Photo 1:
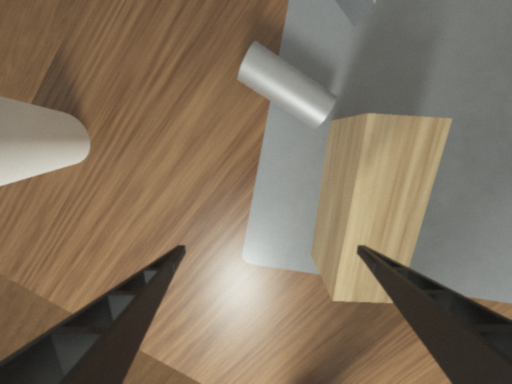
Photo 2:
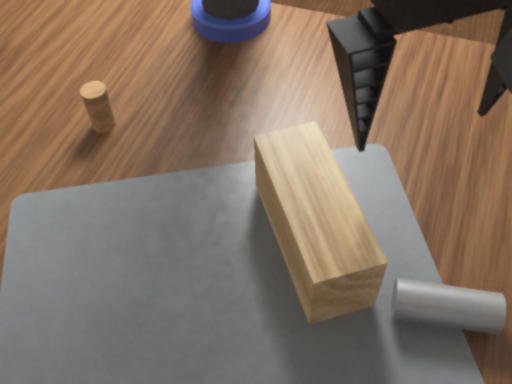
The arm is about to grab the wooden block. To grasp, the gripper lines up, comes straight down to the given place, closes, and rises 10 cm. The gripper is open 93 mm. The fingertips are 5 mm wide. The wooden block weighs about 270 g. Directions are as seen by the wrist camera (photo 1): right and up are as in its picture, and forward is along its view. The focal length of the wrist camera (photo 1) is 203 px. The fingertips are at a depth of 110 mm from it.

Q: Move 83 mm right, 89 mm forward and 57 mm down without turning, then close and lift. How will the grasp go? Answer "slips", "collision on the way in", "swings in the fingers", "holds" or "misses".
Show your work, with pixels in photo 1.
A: Open fingertips: [301, 281] and [395, 281]
Their height above the table: 25 mm
Way in: clear.
Between the pads: nothing. They close 8 mm to the side of it.
Answer: misses

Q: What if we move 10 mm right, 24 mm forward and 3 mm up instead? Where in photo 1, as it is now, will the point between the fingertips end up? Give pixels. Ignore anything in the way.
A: [284, 233]

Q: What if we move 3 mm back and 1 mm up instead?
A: [272, 248]

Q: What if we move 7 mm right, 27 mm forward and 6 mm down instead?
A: [279, 246]

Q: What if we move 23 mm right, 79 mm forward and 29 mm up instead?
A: [289, 193]
